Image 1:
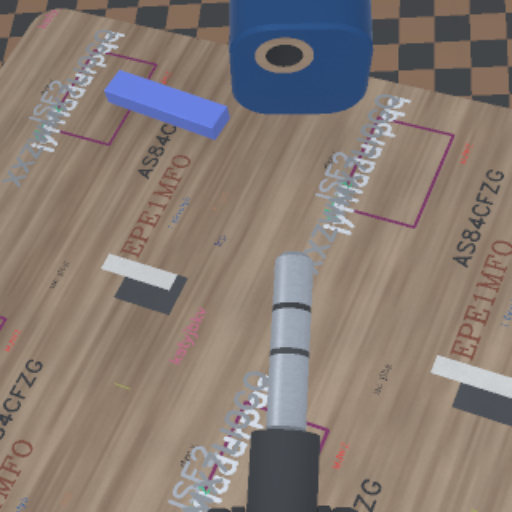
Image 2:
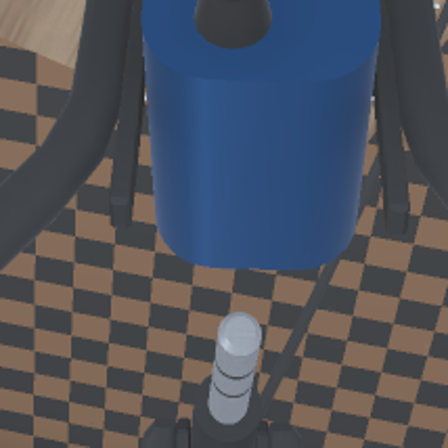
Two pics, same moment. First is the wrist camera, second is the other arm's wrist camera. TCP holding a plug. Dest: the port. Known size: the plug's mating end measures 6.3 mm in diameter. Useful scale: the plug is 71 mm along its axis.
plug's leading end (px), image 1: x=294, y=255
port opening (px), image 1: x=284, y=55
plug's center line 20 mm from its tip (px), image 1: x=288, y=373
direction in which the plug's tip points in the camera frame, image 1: [0.06, -0.97, 0.24]
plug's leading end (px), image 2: x=240, y=331
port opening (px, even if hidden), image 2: x=232, y=211
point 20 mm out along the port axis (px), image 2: x=232, y=290
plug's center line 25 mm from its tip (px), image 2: x=229, y=394
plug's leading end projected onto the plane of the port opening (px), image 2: x=242, y=192
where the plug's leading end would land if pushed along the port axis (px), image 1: x=290, y=64

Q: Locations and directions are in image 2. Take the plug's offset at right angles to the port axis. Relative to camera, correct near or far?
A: Near

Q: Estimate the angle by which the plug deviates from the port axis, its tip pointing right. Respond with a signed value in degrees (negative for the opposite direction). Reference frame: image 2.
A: 4

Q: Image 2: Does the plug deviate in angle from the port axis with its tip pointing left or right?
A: right

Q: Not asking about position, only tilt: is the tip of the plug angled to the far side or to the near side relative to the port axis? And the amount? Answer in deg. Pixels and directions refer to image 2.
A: 4° to the near side

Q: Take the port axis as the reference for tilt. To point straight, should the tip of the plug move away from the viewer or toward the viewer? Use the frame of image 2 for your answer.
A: away

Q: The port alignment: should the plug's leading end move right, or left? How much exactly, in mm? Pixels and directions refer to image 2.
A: 1.2 mm left

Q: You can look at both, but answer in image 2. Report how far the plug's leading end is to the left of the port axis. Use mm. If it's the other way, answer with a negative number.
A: -1.2

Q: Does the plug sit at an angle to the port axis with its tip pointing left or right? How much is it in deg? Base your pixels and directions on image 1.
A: 4° right

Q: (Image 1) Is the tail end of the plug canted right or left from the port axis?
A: left
